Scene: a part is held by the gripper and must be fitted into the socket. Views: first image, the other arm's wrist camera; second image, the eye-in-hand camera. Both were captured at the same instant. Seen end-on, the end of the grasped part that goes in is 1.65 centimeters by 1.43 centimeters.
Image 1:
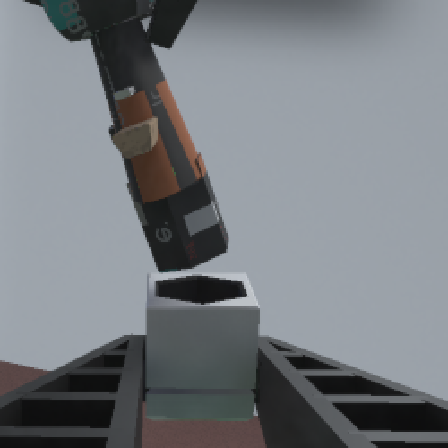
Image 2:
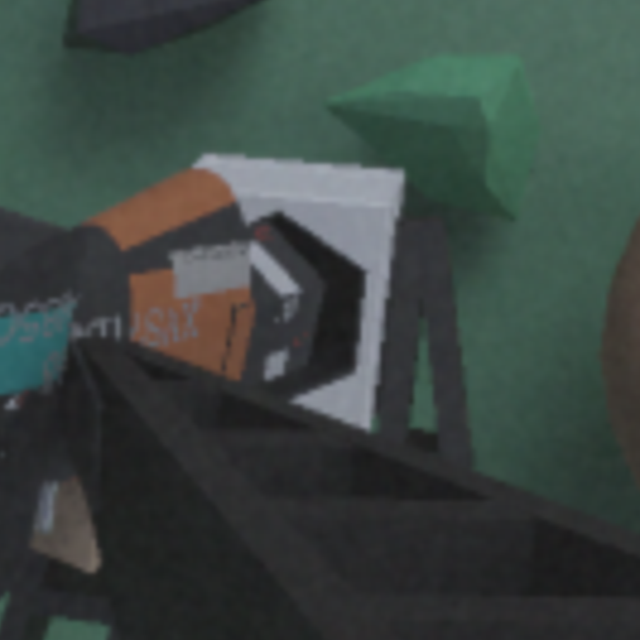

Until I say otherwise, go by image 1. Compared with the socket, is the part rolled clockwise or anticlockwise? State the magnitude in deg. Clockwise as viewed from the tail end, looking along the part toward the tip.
Clockwise, 7°

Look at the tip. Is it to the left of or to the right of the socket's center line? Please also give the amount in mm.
Left, 1 mm

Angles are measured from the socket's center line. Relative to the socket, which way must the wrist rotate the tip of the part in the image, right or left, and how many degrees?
Left, 20 degrees

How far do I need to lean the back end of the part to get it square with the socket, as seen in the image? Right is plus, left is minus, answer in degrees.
20°

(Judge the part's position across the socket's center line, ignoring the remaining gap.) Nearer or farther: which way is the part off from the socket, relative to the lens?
Farther
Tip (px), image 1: (194, 257)
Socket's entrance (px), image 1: (199, 288)
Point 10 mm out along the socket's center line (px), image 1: (201, 239)
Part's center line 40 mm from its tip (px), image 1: (125, 56)
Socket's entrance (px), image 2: (269, 312)
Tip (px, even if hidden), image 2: (253, 301)
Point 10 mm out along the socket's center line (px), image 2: (257, 333)
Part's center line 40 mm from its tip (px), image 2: (30, 367)
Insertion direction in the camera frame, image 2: [0.30, -0.23, 0.93]
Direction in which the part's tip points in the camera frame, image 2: [0.61, -0.16, 0.77]
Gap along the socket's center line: 6 mm
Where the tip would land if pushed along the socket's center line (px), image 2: (260, 290)
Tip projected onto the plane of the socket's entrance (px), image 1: (194, 285)
